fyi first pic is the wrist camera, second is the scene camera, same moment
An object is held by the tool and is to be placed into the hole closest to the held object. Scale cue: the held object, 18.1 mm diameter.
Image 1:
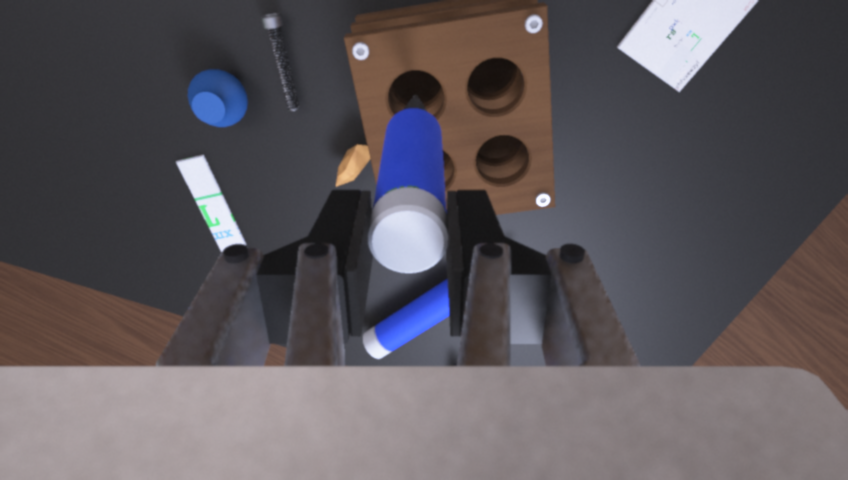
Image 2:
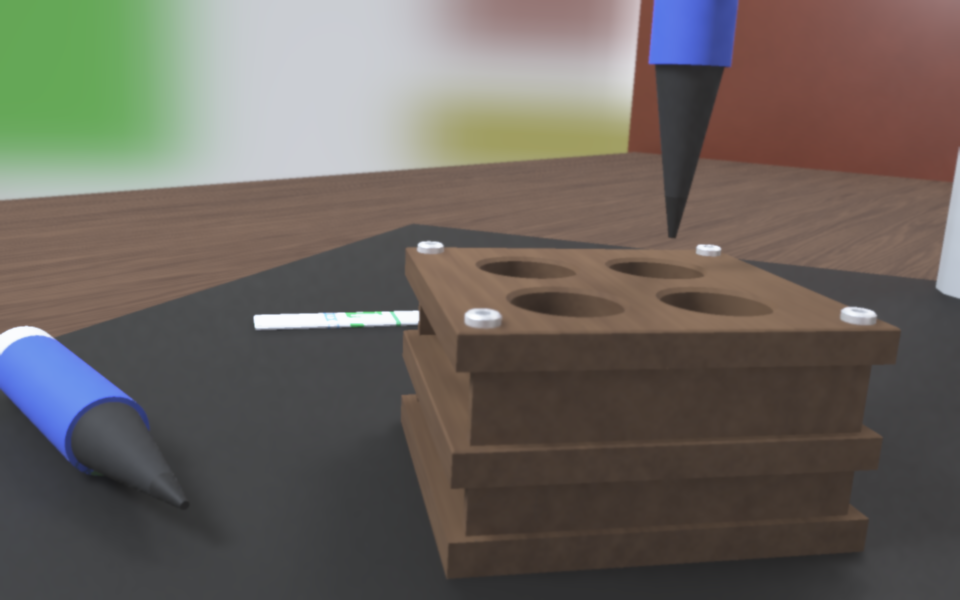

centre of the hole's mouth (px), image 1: (416, 99)
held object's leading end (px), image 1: (415, 97)
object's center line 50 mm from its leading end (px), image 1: (413, 147)
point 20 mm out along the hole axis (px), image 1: (415, 116)
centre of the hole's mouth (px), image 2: (656, 267)
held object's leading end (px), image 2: (672, 237)
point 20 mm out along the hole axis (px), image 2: (664, 184)
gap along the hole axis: 7.4 mm
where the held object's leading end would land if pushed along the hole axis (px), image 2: (669, 268)
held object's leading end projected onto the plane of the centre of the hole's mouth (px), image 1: (416, 91)
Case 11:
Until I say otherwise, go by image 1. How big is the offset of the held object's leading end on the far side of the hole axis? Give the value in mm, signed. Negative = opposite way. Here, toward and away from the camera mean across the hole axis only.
-3.0
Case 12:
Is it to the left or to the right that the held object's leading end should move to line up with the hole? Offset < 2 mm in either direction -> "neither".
neither
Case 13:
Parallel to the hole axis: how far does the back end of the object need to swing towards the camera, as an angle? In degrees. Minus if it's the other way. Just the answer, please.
0
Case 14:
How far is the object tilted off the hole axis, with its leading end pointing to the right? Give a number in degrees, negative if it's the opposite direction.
0
